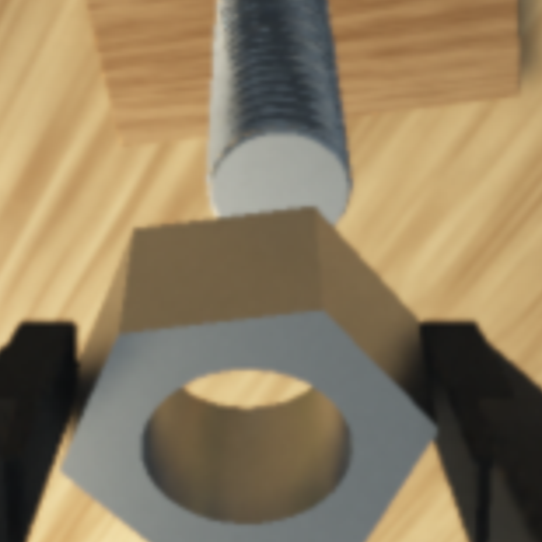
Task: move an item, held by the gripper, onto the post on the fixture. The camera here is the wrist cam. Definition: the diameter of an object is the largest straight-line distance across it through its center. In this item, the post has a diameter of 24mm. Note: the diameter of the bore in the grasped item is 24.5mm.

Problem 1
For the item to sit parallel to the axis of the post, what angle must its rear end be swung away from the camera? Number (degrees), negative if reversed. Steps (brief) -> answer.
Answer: If it were straight, the item would be seen about 40° from end-on
It's seen about 40° from end-on
Its rear end leans 40 - 40 = 0°
So: 0
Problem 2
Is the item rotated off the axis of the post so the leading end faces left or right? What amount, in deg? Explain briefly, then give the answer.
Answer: Leading end at [247, 336]
20 mm back along its center line: [246, 448]
If it were straight, that would be at [246, 448]
The difference has a component of 0.0 px left
At about 8.65 px/mm, that's 0.0 / 8.65 = 0.0 mm
Its rear end leans asin(0.0 / 20) = 0° that way
So: 0°
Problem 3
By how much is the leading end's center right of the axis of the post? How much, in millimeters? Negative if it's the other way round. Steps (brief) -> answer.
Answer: Leading end at [247, 336], post at [280, 192]
Gap along the axis ≈ 40.1 mm
Pushed straight on, it lands at [247, 173]
Its miss has a component of 32.5 px left
Scale that way ≈ 6.28 px/mm
Offset = 32.5 / 6.28 = 5.2 mm
So: -5.2
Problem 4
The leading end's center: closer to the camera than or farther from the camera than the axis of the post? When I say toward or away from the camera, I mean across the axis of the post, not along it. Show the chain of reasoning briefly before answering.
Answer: Leading end at [247, 336], post at [280, 192]
Gap along the axis ≈ 40.1 mm
Pushed straight on, it lands at [247, 173]
Its miss has a component of 20.0 px closer to the camera
Scale that way ≈ 5.3 px/mm
Offset = 20.0 / 5.3 = 3.8 mm
So: Closer
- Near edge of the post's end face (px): [279, 133]
